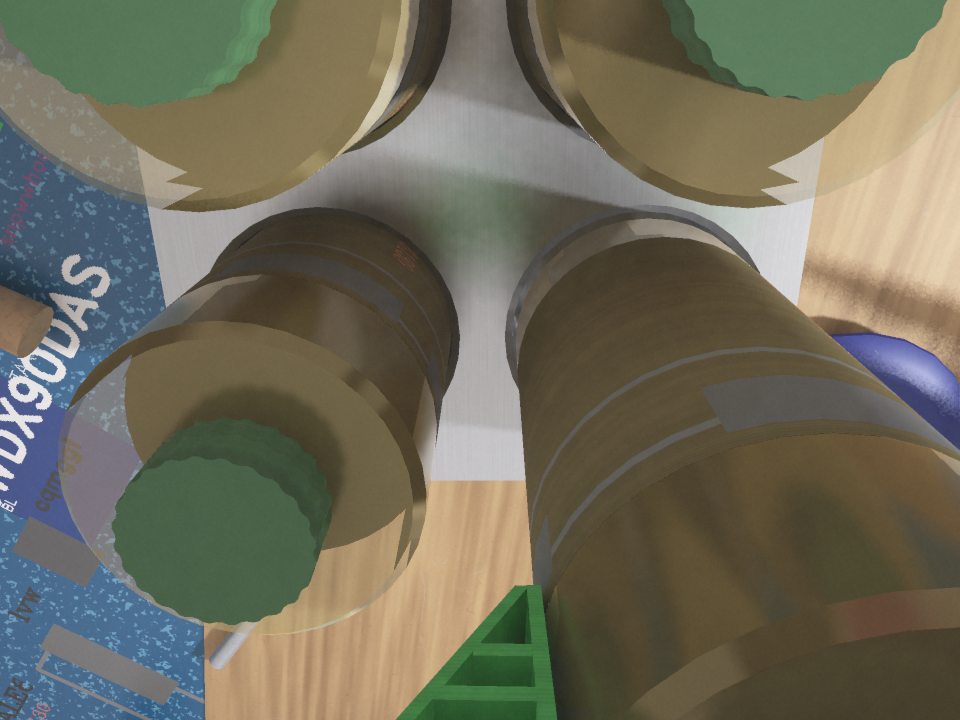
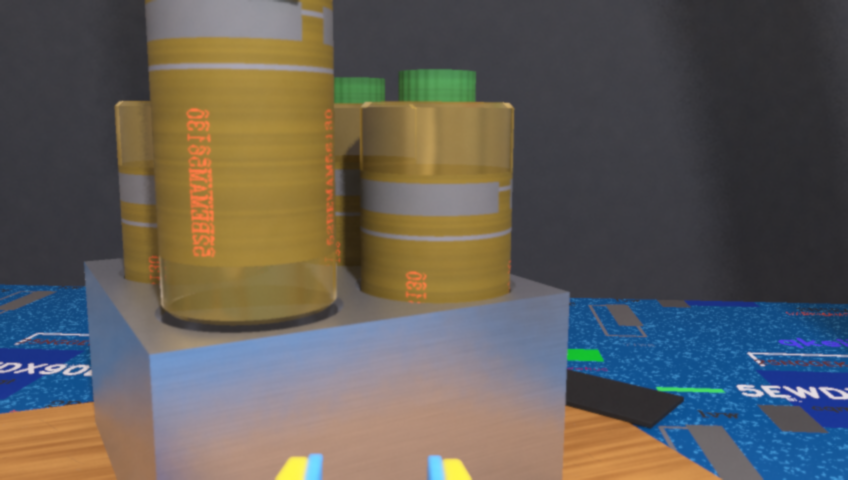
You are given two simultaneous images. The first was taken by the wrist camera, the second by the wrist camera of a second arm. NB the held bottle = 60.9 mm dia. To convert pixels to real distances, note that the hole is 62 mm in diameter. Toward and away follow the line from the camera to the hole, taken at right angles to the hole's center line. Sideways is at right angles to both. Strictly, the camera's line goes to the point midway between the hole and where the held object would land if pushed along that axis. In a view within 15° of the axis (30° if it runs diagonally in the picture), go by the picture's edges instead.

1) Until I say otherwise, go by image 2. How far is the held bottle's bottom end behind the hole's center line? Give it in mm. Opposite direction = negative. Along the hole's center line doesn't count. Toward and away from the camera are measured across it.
0
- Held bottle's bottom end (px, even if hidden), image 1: (637, 338)
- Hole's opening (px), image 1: (636, 336)
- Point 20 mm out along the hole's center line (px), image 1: (651, 368)
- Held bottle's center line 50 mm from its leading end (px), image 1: (684, 435)
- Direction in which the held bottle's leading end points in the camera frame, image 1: [0.02, -0.39, 0.92]
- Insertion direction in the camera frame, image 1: [0.02, -0.39, 0.92]
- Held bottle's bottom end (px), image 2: (251, 303)
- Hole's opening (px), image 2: (251, 306)
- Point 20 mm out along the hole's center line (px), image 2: (249, 251)
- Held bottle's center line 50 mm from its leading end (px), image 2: (246, 163)
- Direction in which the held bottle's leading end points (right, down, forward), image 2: [-0.01, 0.99, 0.17]
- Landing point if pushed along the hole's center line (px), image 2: (251, 306)
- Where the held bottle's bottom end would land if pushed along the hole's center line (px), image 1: (636, 336)
